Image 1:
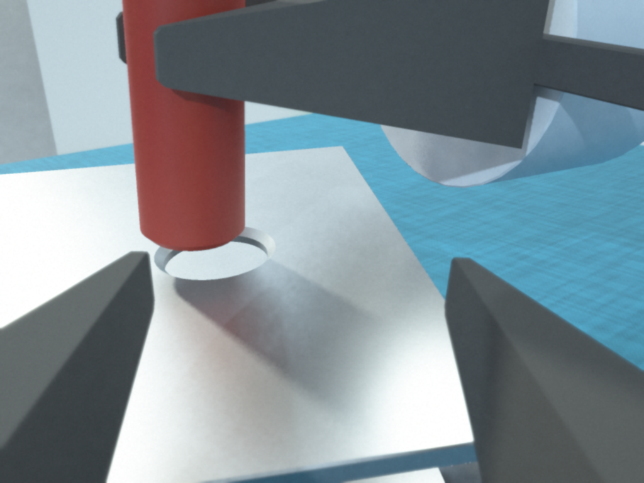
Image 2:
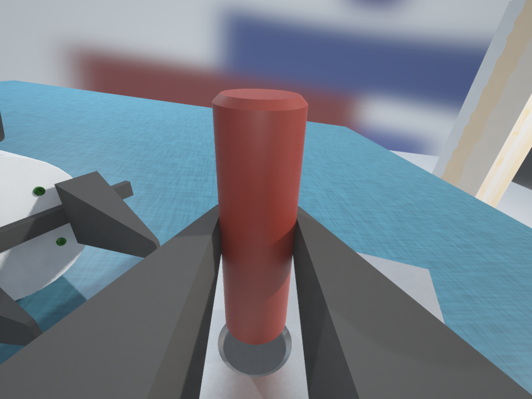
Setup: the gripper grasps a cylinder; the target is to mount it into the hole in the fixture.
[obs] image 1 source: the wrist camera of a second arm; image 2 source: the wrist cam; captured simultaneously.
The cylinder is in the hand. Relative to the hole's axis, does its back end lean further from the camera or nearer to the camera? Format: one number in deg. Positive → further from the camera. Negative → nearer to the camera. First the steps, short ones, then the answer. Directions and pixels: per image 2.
If it were straight, the cylinder would be seen about 42° from end-on
It's seen about 37° from end-on
Its back end leans 42 - 37 = 5° nearer to the camera, so its tip points further from the camera
Final answer: -5
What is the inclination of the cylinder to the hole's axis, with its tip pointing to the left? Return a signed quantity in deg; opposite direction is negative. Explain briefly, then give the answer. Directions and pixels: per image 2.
Tip at (255, 319)
50 mm back along its center line: (258, 212)
If it were straight, that would be at (262, 206)
The difference has a component of 3.6 px to the left
At about 3.14 px/mm, that's 3.6 / 3.14 = 1.1 mm
Its back end leans asin(1.1 / 50) = 1° that way, so its tip points to the right
Final answer: -1
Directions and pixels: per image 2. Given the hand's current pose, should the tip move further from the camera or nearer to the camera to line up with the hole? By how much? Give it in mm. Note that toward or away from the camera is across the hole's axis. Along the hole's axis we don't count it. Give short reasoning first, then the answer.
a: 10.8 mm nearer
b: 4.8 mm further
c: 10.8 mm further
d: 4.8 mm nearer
Image 2: tip at (255, 319), hole at (255, 339)
Image 1: tip at (193, 232), hole at (215, 250)
Let g be the gap along the axis, d the offset away from image 2's camera, and s the offset to the right in image 2
s ≈ -0.2 mm
In image 2 it looks 7.4 mm out along the axis: 0.62 g + 0.78 d = 7.4
In image 1 it looks 4.6 mm out along the axis: 0.9 g - 0.13 d + 0.42 s = 4.6
Solving: g = 5.9 mm, d = 4.8 mm
Final answer: d
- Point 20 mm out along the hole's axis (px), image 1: (205, 171)
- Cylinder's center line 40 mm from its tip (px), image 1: (186, 56)
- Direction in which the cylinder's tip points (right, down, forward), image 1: [-0.05, 0.91, 0.41]
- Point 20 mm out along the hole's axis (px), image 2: (257, 301)
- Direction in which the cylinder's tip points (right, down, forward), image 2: [-0.03, 0.88, 0.48]
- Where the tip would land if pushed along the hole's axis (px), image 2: (255, 329)
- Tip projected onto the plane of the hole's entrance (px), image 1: (196, 255)
